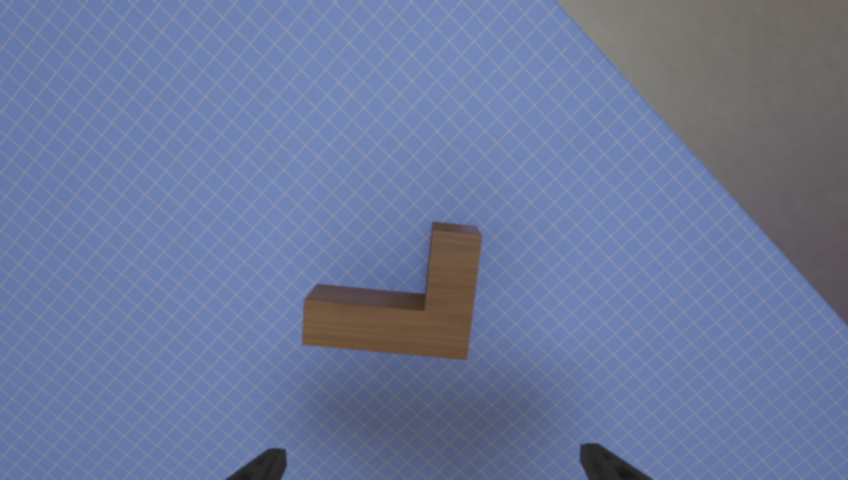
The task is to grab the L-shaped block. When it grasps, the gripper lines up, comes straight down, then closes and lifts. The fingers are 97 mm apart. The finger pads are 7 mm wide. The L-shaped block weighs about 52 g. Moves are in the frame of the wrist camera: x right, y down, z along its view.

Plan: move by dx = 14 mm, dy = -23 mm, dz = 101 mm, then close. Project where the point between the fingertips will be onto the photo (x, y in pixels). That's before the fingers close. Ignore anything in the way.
[454, 326]

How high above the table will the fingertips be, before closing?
8 mm

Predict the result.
A finger hits the L-shaped block on the way in.

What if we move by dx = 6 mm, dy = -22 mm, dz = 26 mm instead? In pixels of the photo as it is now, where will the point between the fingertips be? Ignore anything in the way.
[446, 367]

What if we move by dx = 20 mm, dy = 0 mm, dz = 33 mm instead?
[480, 416]

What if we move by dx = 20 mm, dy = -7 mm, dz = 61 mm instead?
[473, 379]

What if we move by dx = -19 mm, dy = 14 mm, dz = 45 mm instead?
[386, 439]
